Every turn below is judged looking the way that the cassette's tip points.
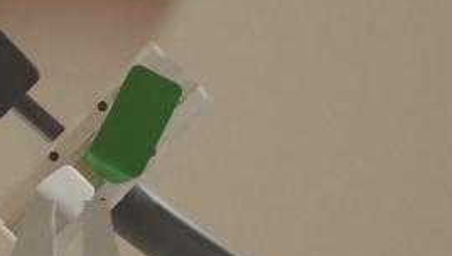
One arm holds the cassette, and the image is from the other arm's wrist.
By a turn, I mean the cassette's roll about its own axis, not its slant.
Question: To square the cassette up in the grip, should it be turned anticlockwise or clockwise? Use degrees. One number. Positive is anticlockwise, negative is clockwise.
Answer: 16.7

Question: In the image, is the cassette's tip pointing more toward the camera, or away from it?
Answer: Toward
